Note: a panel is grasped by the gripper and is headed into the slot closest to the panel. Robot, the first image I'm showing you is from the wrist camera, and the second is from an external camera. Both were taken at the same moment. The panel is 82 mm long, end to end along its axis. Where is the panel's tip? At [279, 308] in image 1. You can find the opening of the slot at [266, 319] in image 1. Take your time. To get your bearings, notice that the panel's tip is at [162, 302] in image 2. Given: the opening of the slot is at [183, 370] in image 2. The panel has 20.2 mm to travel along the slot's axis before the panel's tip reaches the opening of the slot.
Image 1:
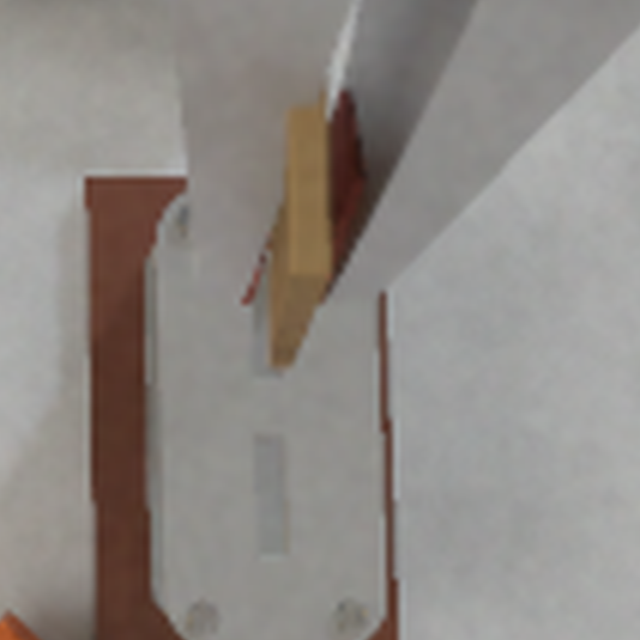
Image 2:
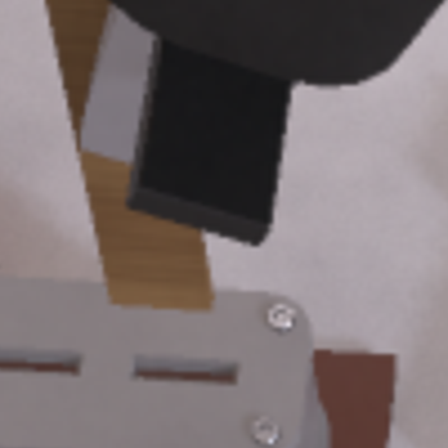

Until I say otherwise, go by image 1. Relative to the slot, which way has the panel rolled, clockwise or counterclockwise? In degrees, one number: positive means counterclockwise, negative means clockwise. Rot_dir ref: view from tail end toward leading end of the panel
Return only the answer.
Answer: -1
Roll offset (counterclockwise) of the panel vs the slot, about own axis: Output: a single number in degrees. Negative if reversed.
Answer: -1
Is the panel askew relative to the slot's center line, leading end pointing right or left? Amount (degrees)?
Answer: Right, 7°
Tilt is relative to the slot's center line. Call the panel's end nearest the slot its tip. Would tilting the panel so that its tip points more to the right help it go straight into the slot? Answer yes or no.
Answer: no
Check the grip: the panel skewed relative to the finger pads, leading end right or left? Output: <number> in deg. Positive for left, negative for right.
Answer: -9
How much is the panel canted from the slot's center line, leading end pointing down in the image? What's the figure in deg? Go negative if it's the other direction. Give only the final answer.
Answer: 0
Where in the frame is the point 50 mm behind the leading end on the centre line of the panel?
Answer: [293, 241]
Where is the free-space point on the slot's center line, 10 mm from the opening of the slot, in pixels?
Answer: [276, 310]
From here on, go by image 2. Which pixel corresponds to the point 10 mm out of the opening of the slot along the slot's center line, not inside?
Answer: [176, 340]
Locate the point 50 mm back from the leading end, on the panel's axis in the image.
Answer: [122, 93]
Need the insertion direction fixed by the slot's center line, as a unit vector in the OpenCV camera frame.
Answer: [-0.01, 0.43, 0.90]
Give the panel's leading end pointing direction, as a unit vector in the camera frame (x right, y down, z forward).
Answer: [-0.01, 0.54, 0.84]
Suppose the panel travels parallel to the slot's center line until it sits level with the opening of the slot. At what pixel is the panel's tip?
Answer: [178, 364]
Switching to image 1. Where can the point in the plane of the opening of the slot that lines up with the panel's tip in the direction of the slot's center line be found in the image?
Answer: [259, 326]
